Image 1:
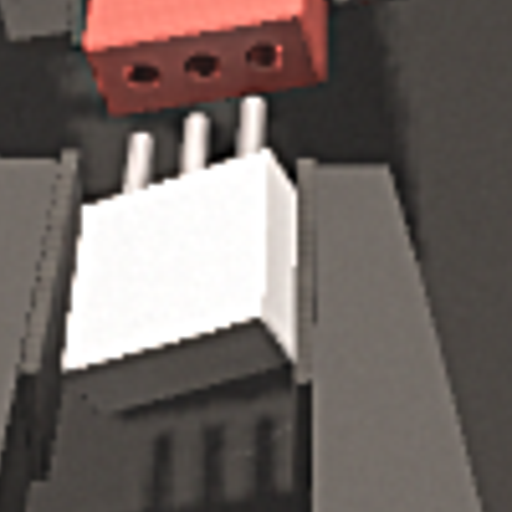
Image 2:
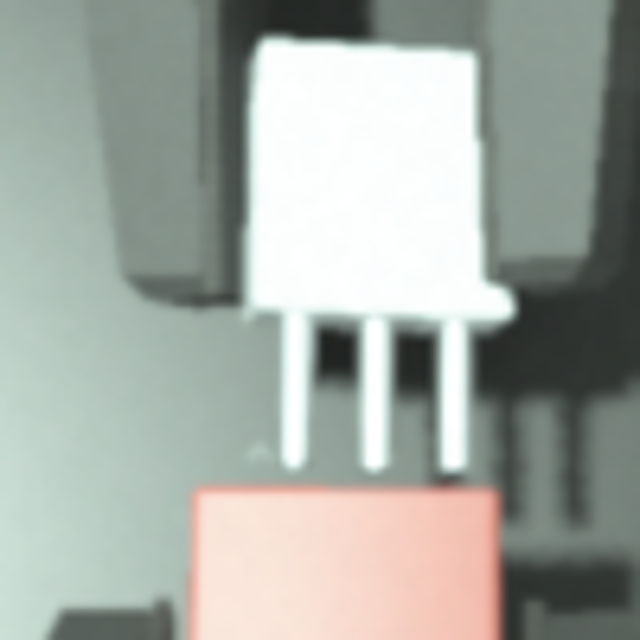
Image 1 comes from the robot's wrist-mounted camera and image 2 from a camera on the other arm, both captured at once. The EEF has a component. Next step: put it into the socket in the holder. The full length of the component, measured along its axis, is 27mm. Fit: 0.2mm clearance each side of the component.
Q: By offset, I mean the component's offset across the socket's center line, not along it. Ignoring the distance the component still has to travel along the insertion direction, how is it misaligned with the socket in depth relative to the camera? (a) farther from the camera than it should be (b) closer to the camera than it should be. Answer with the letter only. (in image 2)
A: a
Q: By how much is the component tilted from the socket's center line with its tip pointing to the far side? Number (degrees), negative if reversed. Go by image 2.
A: 0.0
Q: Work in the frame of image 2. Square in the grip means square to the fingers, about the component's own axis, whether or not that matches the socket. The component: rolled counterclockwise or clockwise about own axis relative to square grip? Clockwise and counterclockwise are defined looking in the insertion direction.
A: counterclockwise
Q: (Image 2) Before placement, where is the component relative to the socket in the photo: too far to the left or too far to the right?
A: It's too far to the right.
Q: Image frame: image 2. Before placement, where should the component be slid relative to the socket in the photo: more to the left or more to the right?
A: It should be slid more to the left.
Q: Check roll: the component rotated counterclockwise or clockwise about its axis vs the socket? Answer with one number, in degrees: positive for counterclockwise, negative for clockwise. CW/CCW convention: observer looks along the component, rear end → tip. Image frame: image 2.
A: 12.0
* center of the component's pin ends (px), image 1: (197, 123)
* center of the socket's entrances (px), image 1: (203, 67)
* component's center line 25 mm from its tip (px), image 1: (179, 348)
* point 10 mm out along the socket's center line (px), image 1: (196, 149)
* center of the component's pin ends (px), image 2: (375, 468)
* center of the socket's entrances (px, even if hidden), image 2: (348, 495)
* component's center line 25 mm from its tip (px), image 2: (379, 88)
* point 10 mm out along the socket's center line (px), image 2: (349, 336)
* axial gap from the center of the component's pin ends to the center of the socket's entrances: 2.3 mm
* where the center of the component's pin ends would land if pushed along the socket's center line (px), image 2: (375, 503)
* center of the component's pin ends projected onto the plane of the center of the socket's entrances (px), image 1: (198, 105)
